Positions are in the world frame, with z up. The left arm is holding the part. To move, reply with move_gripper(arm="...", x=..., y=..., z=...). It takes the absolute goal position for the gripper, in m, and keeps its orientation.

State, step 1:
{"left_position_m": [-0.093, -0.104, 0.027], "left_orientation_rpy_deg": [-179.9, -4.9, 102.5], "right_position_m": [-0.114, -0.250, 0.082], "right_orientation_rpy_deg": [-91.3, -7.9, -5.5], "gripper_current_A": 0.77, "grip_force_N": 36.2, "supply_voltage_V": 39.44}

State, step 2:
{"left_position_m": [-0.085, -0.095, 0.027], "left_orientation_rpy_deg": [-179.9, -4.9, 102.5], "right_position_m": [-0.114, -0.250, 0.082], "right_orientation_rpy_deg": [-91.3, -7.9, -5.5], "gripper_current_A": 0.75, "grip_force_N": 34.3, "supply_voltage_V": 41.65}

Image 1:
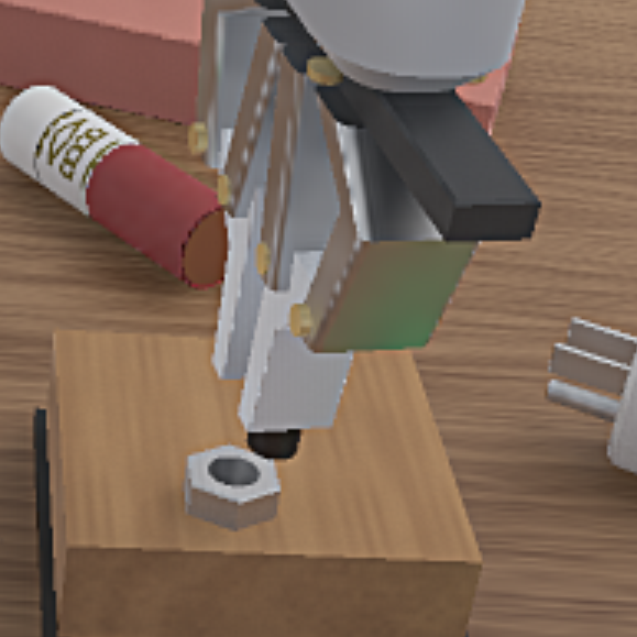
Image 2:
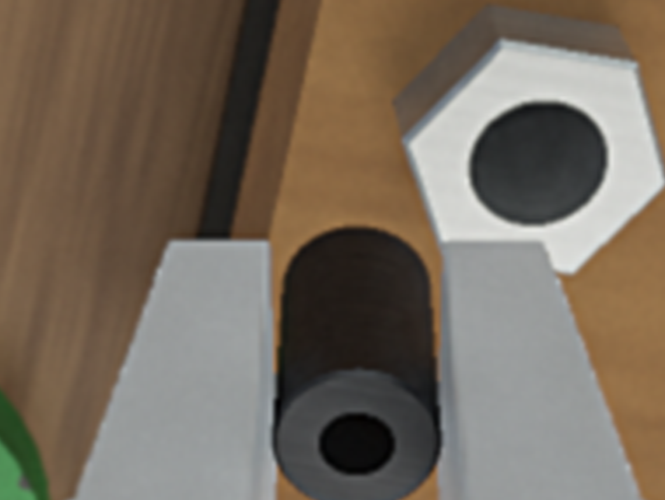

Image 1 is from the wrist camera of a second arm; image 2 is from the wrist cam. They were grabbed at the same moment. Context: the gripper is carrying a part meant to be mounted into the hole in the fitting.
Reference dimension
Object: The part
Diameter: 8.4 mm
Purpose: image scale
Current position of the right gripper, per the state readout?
[-0.114, -0.250, 0.082]

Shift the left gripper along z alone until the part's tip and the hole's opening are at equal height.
move_gripper(arm="left", x=-0.085, y=-0.095, z=0.013)

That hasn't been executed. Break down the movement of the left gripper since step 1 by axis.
[0.008, 0.009, 0.000]

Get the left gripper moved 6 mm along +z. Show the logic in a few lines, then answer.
Now at [-0.085, -0.095, 0.027]
Move by [0.000, 0.000, 0.006]
x: -0.085 + 0.000 = -0.085
y: -0.095 + 0.000 = -0.095
z: 0.027 + 0.006 = 0.033
Answer: move_gripper(arm="left", x=-0.085, y=-0.095, z=0.033)
